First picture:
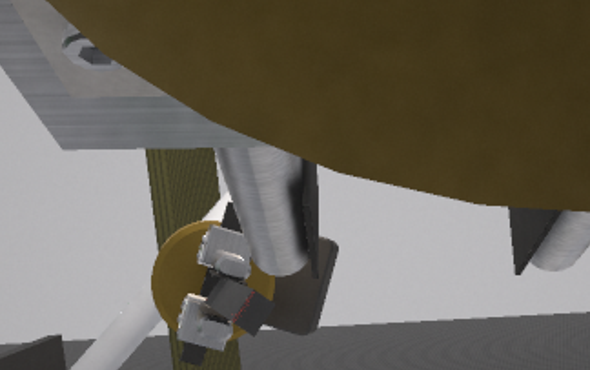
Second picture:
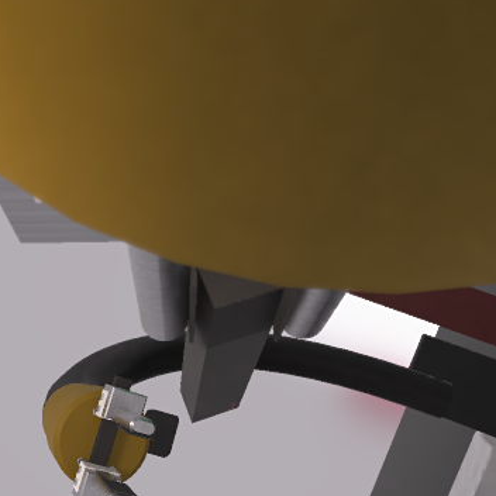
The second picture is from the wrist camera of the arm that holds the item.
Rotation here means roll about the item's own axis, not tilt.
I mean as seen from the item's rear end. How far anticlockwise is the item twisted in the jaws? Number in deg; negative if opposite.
+18
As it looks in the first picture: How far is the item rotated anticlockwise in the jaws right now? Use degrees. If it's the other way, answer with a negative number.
-18
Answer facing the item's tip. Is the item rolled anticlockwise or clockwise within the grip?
clockwise
